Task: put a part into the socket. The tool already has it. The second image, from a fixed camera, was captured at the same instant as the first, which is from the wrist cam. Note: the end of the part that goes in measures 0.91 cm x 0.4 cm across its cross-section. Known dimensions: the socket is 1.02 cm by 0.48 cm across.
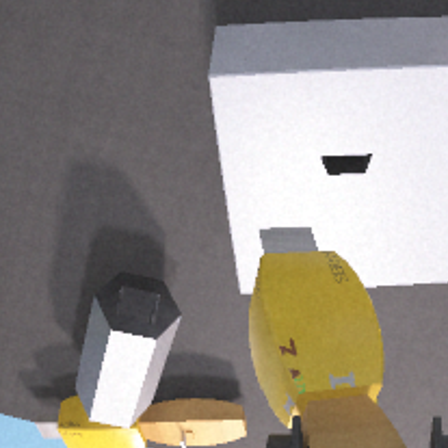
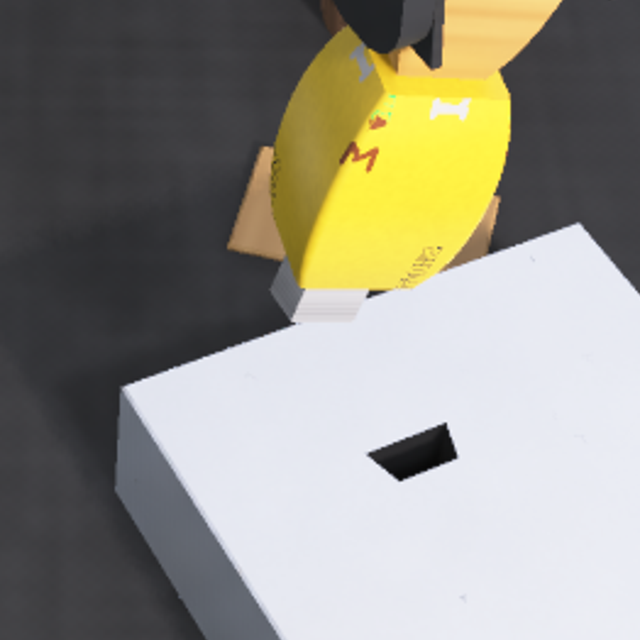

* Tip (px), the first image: (282, 235)
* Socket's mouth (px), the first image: (346, 164)
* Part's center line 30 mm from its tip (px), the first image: (327, 385)
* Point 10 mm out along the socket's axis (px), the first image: (349, 198)
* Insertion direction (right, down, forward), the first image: [-0.08, -0.66, 0.75]
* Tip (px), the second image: (316, 307)
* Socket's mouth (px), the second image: (417, 453)
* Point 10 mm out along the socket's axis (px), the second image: (429, 393)
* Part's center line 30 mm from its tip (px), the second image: (419, 88)
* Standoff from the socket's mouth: 24 mm
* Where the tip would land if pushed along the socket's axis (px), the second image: (295, 458)
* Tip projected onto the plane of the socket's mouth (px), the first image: (282, 147)
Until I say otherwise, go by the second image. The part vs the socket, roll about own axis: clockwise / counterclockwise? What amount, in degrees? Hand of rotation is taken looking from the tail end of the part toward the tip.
Clockwise, 13°
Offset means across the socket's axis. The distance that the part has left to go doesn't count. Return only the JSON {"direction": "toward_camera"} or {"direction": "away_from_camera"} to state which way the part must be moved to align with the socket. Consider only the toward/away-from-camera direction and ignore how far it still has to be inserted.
{"direction": "away_from_camera"}
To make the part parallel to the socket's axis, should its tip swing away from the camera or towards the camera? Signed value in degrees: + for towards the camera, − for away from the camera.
-3
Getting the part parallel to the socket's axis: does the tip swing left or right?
Right
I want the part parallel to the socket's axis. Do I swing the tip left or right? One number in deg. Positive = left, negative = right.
-12
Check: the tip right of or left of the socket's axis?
Left
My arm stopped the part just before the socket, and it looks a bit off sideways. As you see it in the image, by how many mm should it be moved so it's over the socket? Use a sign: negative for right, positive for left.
-13 mm
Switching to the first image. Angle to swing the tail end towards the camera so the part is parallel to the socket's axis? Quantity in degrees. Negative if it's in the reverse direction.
5
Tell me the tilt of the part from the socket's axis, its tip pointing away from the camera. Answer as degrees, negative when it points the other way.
-5
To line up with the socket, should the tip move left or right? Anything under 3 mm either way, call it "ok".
Right
